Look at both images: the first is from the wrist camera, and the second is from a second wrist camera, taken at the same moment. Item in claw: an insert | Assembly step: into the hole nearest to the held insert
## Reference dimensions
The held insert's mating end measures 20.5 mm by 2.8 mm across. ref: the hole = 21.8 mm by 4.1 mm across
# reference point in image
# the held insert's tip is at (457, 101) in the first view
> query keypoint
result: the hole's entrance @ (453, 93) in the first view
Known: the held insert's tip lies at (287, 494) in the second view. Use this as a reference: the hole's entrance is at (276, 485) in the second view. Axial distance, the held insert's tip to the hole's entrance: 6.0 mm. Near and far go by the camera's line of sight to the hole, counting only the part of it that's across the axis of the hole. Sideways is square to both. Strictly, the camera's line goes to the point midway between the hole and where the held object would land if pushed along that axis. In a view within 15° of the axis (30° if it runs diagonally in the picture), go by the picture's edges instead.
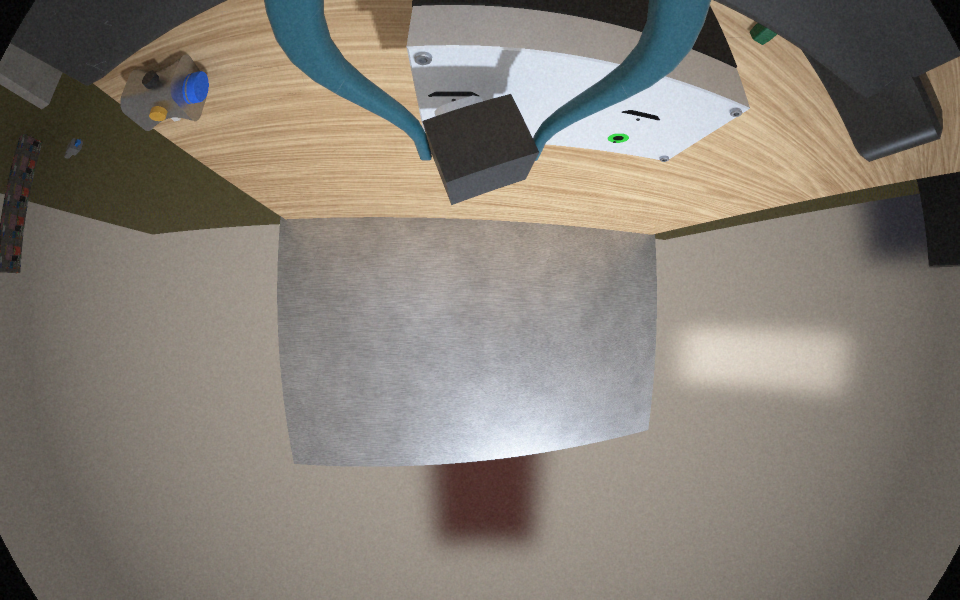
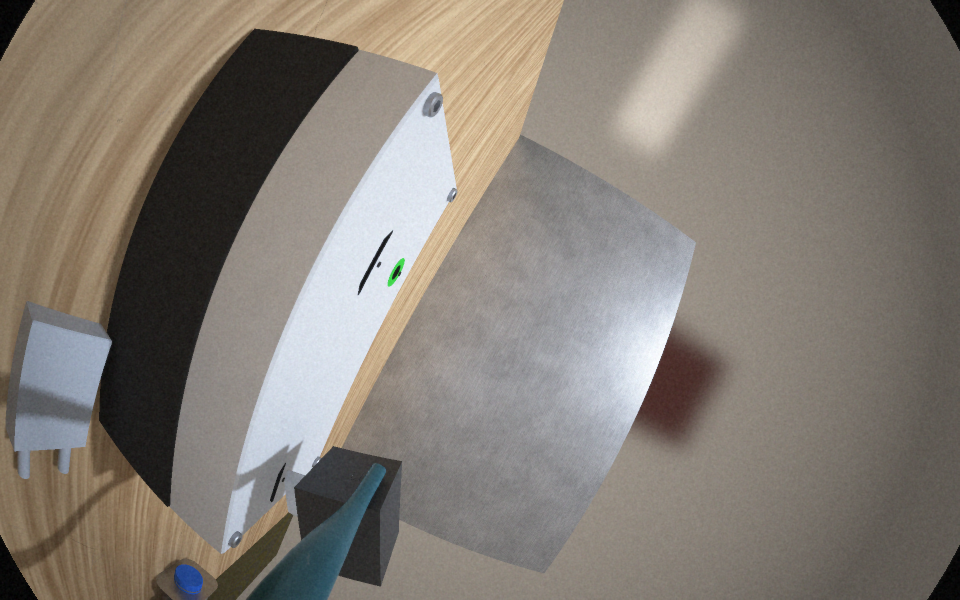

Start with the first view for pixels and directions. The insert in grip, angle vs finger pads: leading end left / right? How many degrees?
left, 21 deg

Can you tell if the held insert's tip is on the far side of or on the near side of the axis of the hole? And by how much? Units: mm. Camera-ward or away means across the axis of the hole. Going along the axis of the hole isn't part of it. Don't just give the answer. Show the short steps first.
The first view: leading end at (457, 101), hole at (453, 93)
The second view: leading end at (287, 494), hole at (276, 485)
Let g be the gap along the axis, d the offset away from the first view's camera, and s the offset to the right in the first view
s ≈ 1.6 mm
In the first view it looks 3.4 mm out along the axis: 0.82 g + 0.57 d = 3.4
In the second view it looks 0.6 mm across the axis (down is positive): -0.68 d - 0.74 s = 0.6
Solving: g = 6.0 mm, d = -2.6 mm
So: near side, 2.6 mm

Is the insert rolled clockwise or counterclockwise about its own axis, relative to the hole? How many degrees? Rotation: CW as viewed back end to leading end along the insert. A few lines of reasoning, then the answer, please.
Across its leading end, its midline runs from (435, 109) to (478, 95)
Matched to the hole, that would run from (435, 108) to (478, 95)
So it's rolled about 2° counterclockwise
So: counterclockwise, 2 deg

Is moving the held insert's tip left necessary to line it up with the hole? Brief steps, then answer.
Leading end at (457, 101), hole at (453, 93)
Gap along the axis ≈ 6.0 mm
Pushed straight in, it lands at (457, 90)
Its miss has a component of 3.9 px right
Scale that way ≈ 2.41 px/mm
Offset = 3.9 / 2.41 = 1.6 mm
So: yes
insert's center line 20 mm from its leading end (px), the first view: (474, 141)
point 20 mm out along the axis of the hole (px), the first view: (452, 133)
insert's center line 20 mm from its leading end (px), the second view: (339, 511)
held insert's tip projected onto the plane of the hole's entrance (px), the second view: (273, 485)

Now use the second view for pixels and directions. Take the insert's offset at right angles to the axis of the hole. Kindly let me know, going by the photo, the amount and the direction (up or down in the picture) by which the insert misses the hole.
Down, 0.6 mm

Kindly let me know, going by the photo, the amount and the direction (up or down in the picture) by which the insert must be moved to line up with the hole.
Up, 0.6 mm
